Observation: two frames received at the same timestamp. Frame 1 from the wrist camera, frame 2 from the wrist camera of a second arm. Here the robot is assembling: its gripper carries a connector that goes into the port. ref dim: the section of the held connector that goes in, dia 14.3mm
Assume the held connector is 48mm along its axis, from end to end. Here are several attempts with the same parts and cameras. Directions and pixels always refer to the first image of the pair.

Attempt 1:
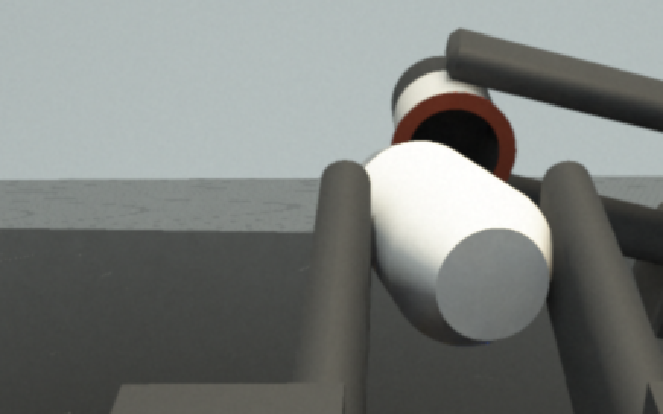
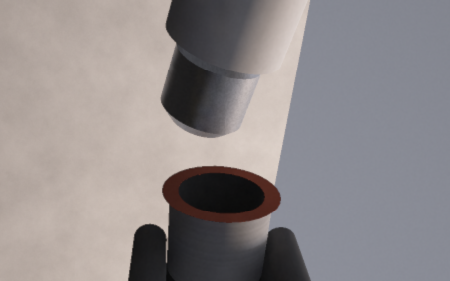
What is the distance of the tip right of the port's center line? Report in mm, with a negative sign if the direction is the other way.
-9.8

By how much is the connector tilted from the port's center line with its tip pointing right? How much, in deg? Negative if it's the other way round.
-12

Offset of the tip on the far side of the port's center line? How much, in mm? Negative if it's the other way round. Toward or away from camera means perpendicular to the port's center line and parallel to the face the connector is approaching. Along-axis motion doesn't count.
0.4
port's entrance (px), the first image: (453, 153)
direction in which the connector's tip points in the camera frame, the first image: [-0.25, -0.27, 0.93]

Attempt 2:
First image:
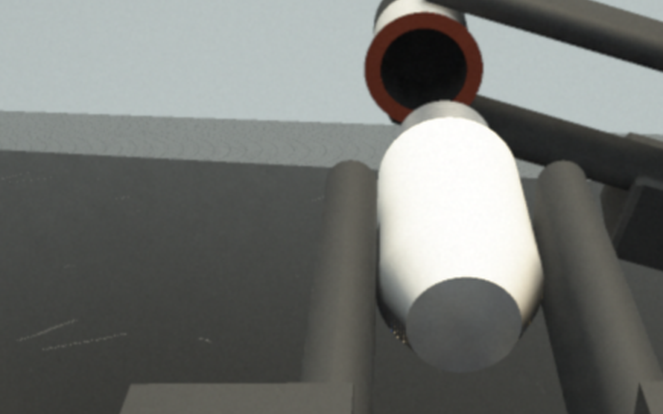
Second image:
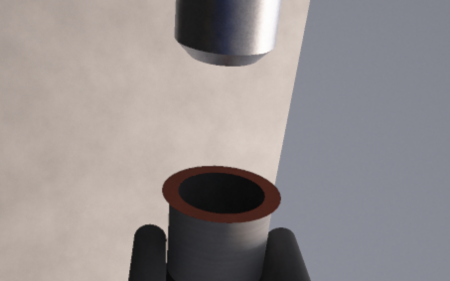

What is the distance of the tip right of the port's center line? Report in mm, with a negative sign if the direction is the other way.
2.0

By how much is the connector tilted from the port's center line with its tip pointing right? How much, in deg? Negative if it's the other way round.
0

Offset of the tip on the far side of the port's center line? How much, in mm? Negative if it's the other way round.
2.7
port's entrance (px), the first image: (423, 70)
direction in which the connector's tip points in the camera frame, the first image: [-0.04, -0.51, 0.86]
